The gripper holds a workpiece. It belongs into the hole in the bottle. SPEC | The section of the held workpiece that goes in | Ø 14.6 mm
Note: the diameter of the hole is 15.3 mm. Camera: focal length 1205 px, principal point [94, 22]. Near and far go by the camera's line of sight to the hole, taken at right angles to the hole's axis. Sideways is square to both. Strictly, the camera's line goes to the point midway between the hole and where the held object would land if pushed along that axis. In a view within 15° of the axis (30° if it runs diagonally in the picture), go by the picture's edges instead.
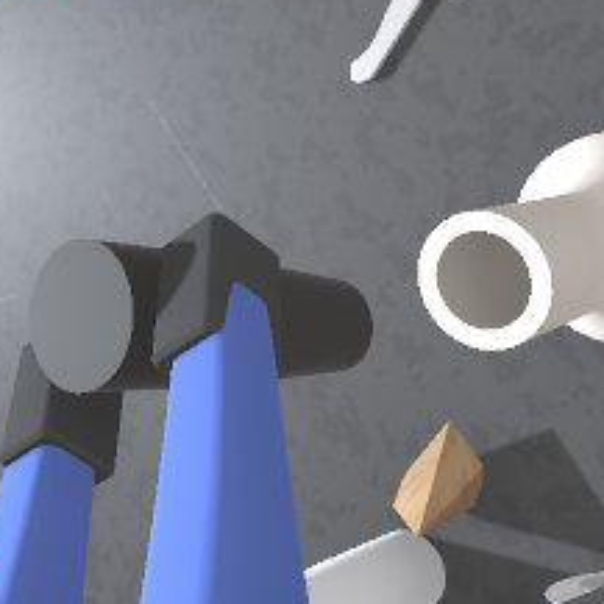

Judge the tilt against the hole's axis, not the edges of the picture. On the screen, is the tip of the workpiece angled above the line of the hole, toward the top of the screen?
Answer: No
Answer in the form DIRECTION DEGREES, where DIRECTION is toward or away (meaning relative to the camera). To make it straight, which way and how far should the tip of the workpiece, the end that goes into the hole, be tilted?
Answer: away 4
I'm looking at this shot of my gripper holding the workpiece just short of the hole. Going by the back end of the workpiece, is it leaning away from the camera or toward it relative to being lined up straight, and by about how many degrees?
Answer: Away from the camera, 4°
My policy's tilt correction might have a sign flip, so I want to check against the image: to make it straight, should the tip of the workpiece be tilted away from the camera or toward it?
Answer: The tip should be tilted away from the camera.
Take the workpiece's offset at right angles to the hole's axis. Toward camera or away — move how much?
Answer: 1.7 mm toward the camera.
